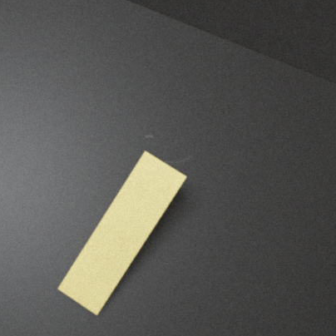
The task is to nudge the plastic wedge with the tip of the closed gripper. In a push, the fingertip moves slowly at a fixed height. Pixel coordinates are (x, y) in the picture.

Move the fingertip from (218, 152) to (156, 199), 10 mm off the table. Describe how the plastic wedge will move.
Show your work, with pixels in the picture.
In the picture, it goes mostly left.
The center of mass is at (131, 216).
The push's line passes through the center of mass.
Pushing left, through the center of mass, slides it with almost no turn.
Answer: It slides along with almost no turn.
